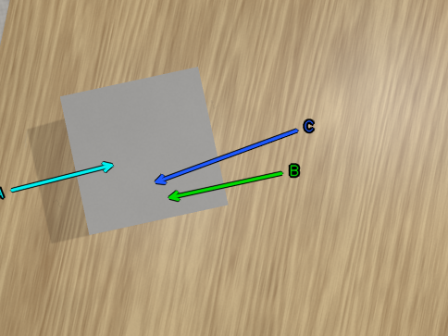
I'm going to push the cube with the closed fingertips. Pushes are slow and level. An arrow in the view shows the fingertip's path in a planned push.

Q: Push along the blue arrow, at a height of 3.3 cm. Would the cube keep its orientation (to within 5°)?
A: No
